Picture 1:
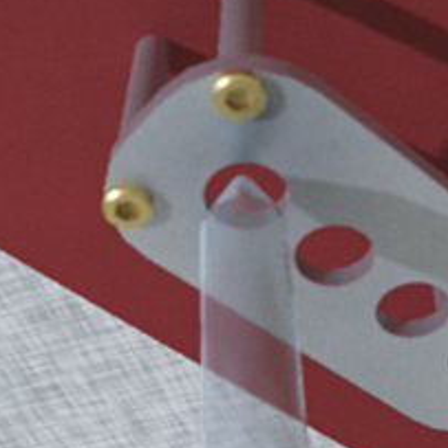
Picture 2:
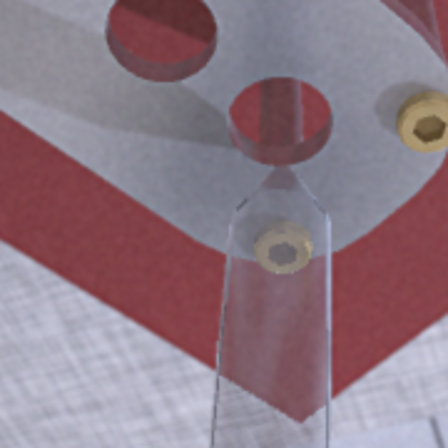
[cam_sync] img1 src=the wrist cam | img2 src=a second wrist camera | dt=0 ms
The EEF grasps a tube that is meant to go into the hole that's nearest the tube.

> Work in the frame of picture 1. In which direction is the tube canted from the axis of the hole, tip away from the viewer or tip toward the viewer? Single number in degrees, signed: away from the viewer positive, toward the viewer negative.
0
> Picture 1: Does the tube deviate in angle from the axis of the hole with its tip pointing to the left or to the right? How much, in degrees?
2 degrees left
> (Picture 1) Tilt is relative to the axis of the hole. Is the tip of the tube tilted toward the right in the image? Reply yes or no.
no
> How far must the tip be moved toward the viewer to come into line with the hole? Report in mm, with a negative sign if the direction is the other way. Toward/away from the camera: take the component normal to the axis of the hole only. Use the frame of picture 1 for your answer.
-4.0
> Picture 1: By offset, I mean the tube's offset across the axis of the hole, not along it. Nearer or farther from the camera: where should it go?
farther
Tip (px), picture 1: [242, 183]
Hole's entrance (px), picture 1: [246, 196]
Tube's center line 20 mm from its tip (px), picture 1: [248, 307]
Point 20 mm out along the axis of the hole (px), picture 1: [244, 317]
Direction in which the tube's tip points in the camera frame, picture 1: [-0.05, -0.68, 0.73]
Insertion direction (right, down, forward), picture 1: [-0.01, -0.69, 0.73]
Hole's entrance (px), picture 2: [280, 122]
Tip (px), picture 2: [283, 175]
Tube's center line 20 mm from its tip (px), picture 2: [275, 321]
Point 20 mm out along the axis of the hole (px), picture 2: [282, 262]
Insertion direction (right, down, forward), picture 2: [0.01, -0.69, 0.73]
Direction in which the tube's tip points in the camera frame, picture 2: [0.05, -0.69, 0.73]
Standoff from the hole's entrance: 2.7 mm
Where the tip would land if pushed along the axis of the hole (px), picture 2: [282, 157]
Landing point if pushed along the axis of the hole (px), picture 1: [242, 169]
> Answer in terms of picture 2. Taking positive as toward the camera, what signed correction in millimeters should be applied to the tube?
+4.0 mm
